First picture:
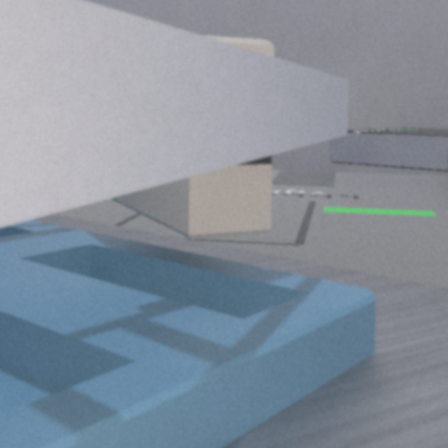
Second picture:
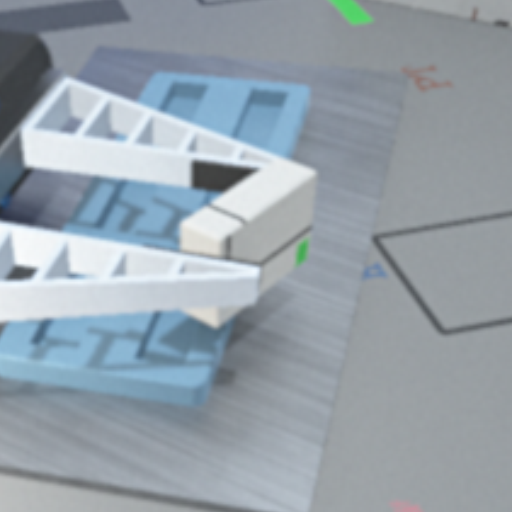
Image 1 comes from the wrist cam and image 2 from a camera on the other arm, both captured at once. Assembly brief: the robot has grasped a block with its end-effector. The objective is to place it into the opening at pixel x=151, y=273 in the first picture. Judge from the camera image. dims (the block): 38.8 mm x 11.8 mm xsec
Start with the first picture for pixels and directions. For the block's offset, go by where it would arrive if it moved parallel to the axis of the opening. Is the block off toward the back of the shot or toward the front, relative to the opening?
Toward the back
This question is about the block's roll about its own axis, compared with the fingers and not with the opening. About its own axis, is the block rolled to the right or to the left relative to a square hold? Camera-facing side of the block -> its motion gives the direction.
Left
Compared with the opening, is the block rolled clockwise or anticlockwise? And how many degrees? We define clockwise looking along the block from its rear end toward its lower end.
26° clockwise
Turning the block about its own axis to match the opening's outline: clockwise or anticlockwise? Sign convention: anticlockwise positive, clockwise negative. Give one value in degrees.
26
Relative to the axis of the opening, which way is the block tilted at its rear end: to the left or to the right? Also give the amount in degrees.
0°
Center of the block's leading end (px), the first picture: (177, 214)
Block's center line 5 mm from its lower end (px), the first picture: (178, 182)
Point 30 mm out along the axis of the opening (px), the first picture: (153, 39)
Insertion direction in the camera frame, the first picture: [-0.01, 1.00, 0.03]
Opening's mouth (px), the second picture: (177, 315)
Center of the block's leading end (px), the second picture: (245, 285)
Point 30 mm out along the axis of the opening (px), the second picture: (177, 211)
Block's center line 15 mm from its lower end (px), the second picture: (248, 234)
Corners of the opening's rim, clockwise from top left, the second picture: (172, 268), (218, 274), (183, 366), (133, 359)
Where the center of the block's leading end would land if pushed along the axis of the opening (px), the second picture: (244, 300)
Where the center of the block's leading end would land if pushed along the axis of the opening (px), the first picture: (177, 243)
